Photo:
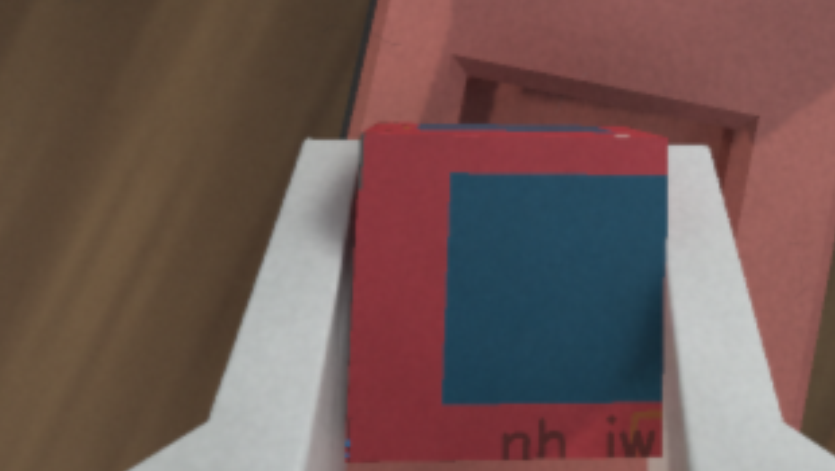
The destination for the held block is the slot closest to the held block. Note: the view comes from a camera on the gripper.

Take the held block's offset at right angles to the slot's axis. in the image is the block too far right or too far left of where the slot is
too far left
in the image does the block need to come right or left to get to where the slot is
right
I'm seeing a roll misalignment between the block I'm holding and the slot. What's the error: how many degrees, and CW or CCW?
10° CCW
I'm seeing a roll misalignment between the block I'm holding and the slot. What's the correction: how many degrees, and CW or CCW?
10° CW
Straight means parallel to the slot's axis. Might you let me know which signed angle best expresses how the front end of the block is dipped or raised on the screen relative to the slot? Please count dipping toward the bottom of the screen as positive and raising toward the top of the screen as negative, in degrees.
+3°
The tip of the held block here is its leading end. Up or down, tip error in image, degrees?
Down 3°
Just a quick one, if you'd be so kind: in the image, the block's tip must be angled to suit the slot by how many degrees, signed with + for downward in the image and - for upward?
-3°
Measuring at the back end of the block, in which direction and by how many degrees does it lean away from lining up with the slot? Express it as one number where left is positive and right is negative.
-4°
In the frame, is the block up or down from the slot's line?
It's up from the line in the frame.
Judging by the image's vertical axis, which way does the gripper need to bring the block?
Down
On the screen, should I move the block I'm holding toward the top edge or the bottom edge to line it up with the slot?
bottom
